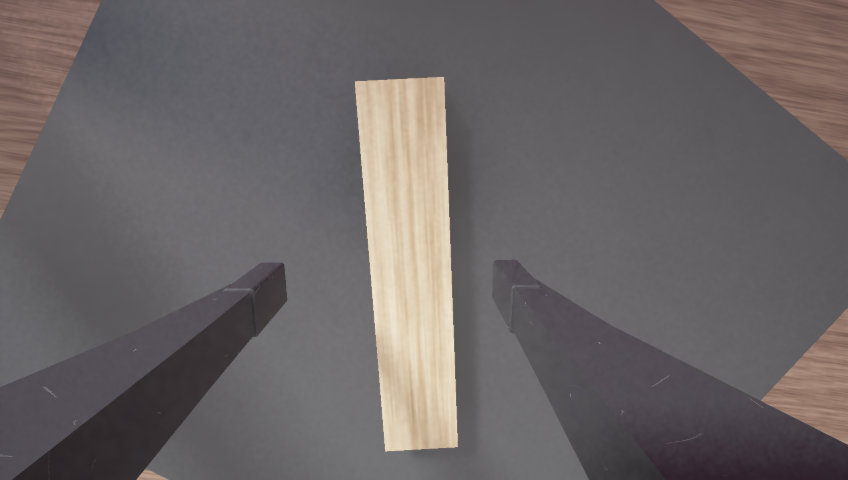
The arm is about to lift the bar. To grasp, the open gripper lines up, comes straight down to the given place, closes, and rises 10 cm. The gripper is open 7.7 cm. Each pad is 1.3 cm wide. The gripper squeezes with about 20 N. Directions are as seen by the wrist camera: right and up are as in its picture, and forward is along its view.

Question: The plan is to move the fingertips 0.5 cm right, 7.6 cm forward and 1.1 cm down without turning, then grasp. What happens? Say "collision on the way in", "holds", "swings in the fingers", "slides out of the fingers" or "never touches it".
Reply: holds
